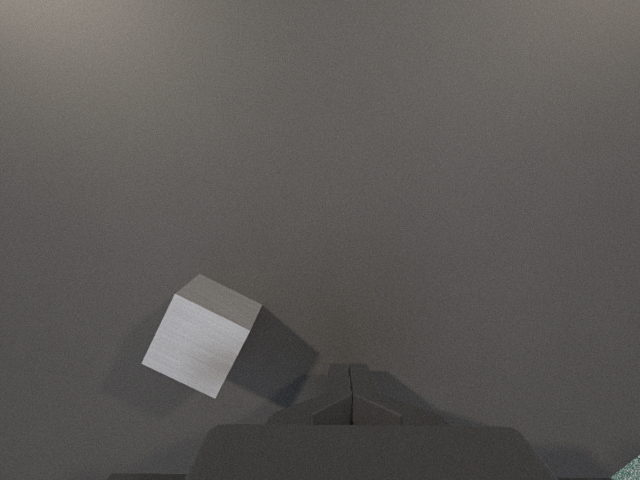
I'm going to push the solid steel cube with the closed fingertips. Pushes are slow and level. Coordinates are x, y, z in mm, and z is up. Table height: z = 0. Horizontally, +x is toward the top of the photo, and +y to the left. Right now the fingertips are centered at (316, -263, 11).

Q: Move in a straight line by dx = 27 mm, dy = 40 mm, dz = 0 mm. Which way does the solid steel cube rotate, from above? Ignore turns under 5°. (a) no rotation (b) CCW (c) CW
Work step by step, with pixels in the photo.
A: The push goes from (348, 392) to (238, 322).
In the photo, it goes mostly left.
The center of mass is at (206, 331).
The push's line passes above the center of mass.
Pushing left, above the center of mass, turns it counterclockwise.
Answer: b
